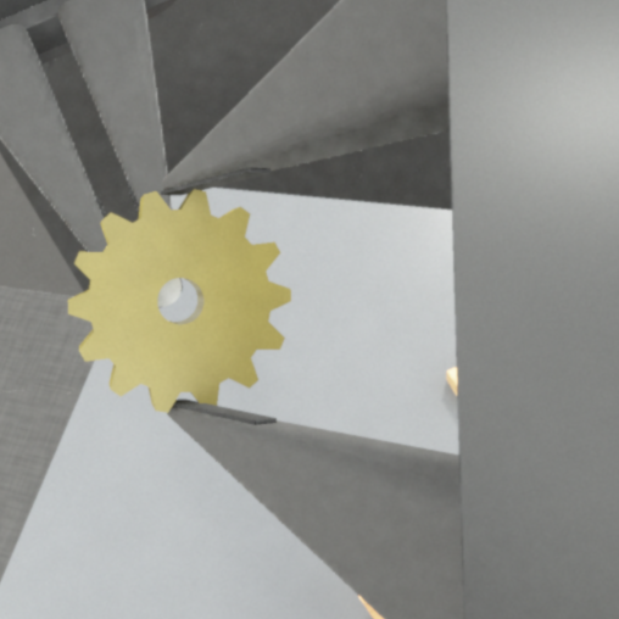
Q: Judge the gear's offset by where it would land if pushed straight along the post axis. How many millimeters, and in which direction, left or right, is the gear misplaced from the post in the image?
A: 2.5 mm, right

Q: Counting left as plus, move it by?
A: 2.5 mm

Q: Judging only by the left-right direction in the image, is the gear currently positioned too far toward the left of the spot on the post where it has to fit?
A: No

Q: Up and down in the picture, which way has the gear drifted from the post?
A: Down

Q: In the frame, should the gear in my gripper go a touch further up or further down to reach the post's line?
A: up
